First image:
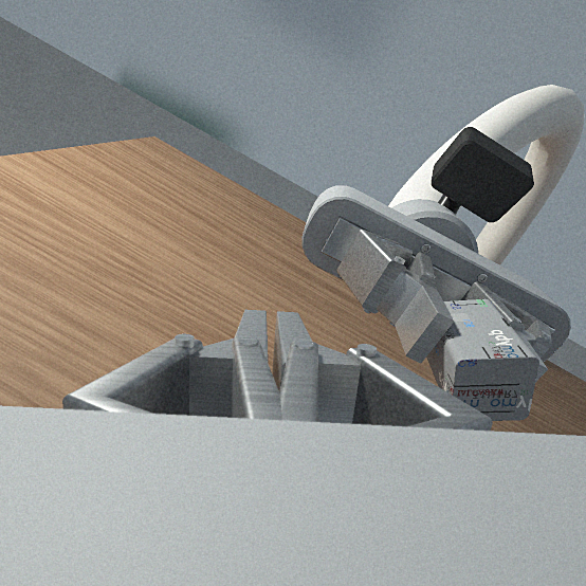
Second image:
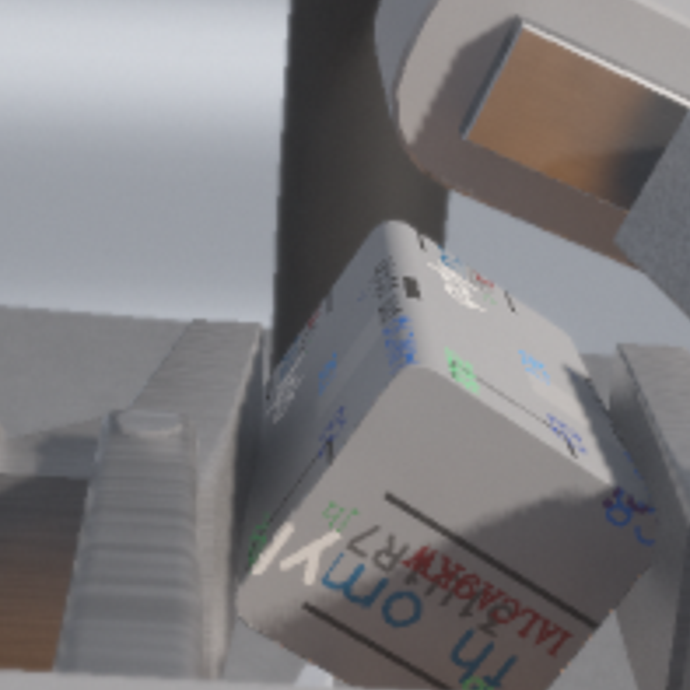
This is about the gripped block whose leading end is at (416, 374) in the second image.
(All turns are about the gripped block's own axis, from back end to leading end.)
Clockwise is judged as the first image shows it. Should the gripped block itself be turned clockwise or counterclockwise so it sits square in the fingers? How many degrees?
Clockwise, 31.7 degrees
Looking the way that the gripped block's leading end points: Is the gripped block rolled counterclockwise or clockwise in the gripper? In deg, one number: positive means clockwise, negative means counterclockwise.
31.7
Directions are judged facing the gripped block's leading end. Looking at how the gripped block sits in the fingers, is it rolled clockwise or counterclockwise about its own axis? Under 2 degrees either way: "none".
Counterclockwise
